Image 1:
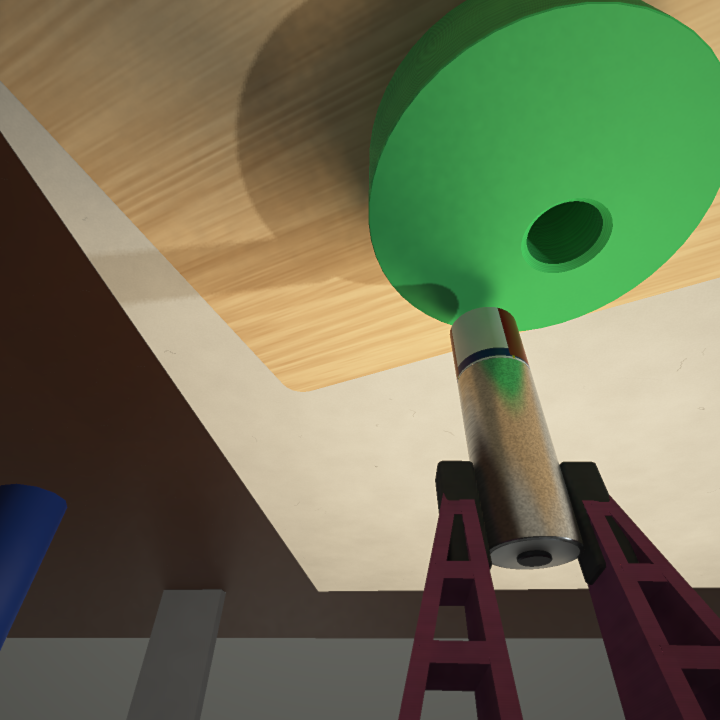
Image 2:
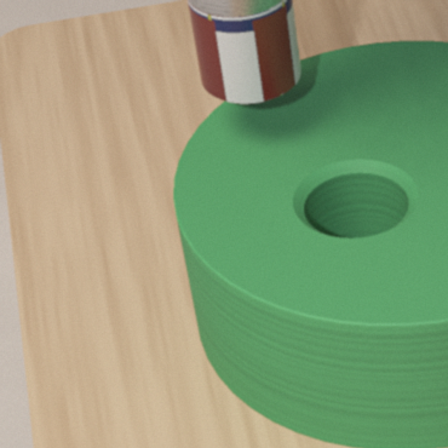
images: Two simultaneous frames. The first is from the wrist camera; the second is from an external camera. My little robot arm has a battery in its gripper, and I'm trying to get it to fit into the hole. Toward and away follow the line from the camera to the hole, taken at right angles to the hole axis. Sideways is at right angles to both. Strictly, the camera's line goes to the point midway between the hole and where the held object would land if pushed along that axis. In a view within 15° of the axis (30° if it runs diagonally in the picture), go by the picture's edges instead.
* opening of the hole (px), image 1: (565, 238)
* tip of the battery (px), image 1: (482, 330)
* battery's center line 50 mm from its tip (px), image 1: (514, 471)
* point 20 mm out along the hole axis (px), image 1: (587, 280)
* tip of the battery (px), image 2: (251, 75)
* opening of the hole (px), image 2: (355, 197)
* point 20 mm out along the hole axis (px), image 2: (347, 118)
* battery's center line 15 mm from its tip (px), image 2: (242, 14)
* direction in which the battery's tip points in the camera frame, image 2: [0.01, 0.74, 0.67]
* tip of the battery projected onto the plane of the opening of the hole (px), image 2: (258, 125)
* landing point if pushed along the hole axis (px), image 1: (476, 303)
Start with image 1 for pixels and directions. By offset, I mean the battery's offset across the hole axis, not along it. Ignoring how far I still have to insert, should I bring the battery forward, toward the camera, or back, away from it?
I should bring it forward.
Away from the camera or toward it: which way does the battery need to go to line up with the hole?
toward
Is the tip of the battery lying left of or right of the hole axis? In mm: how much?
left, 31 mm
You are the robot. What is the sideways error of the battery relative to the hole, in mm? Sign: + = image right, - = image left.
-31 mm
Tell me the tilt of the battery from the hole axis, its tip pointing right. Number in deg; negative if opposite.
0
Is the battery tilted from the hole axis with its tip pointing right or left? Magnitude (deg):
0°
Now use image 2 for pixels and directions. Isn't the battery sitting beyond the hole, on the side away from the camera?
Yes
